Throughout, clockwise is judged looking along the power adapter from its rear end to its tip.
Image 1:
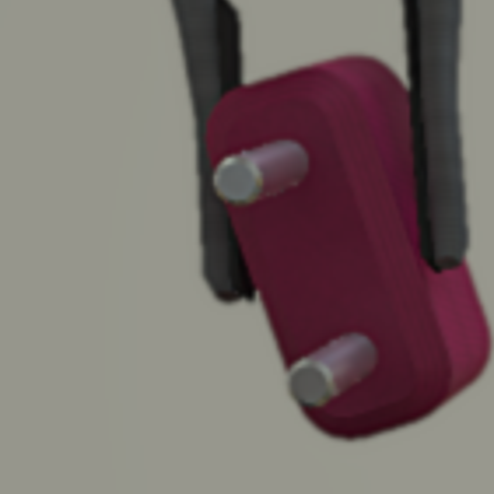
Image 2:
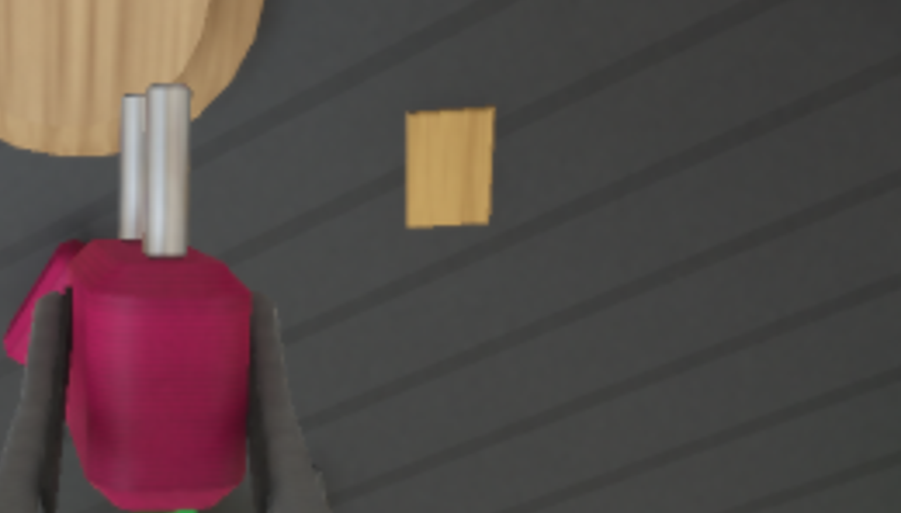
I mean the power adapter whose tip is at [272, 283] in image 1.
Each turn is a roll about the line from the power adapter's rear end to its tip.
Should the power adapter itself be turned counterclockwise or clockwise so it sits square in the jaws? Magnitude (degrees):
Counterclockwise, 9 degrees
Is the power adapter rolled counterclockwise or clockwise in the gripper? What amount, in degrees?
Clockwise, 9 degrees
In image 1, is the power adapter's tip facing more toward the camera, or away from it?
Toward
